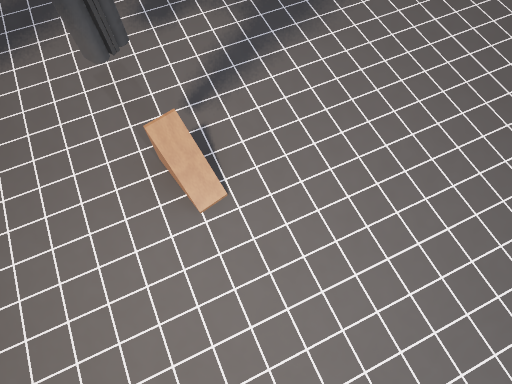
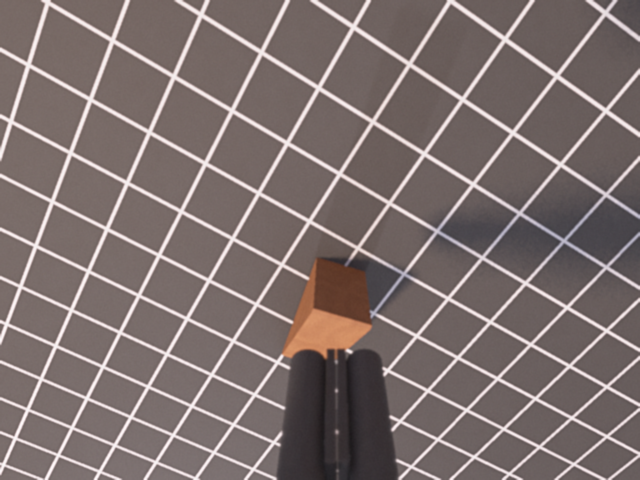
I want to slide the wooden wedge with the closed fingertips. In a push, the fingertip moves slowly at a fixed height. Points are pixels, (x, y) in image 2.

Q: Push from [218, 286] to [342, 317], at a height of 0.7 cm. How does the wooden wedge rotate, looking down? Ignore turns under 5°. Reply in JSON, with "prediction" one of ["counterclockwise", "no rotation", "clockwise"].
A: {"prediction": "counterclockwise"}
